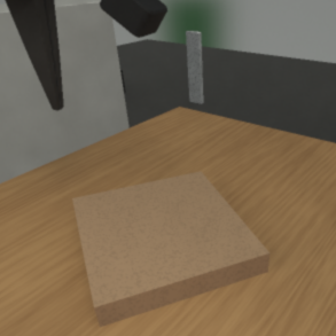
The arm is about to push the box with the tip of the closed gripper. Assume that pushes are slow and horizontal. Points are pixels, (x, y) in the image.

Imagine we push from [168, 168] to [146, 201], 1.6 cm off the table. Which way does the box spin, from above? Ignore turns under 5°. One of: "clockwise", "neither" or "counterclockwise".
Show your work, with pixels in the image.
In the image, it goes mostly down.
The center of mass is at [161, 232]. Projected to the push's height, it's at [160, 227].
The push's line passes left of the center of mass.
Pushing down, left of the center of mass, turns it counterclockwise.
Answer: counterclockwise
